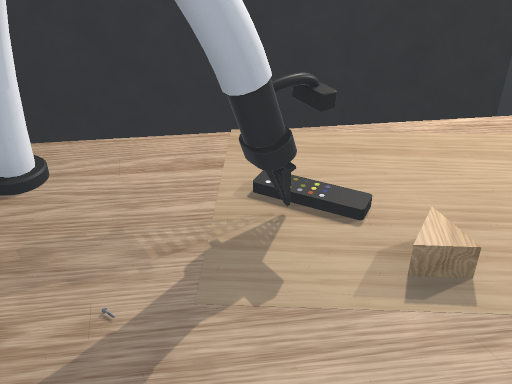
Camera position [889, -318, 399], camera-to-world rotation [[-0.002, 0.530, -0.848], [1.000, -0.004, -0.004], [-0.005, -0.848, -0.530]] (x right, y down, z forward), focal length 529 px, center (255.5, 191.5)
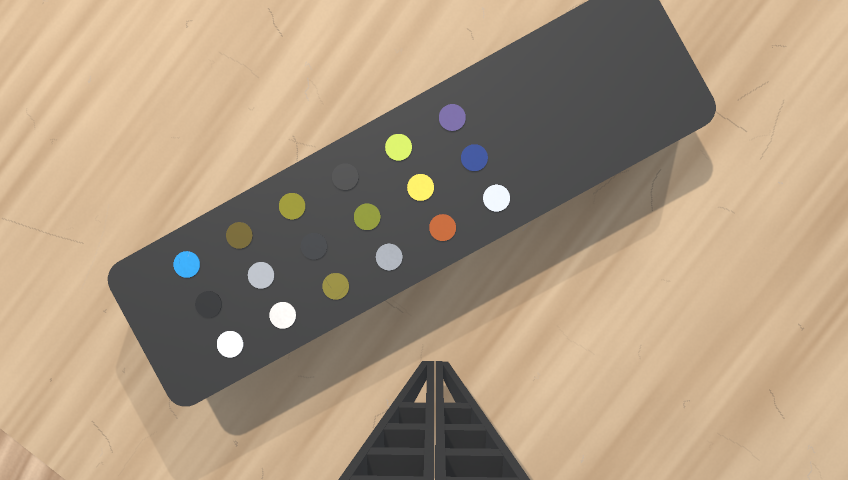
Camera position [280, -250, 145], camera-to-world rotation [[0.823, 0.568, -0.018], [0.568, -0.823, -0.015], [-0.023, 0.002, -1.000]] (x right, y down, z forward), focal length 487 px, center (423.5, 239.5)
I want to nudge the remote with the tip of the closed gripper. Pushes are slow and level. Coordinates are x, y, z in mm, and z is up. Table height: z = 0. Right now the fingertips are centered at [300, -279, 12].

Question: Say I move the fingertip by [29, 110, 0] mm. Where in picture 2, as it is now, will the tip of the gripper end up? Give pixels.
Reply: [754, 93]

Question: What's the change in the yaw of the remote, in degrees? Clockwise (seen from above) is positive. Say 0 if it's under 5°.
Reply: 0

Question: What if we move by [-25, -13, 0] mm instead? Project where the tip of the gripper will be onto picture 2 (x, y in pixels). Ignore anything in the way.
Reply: [333, 355]
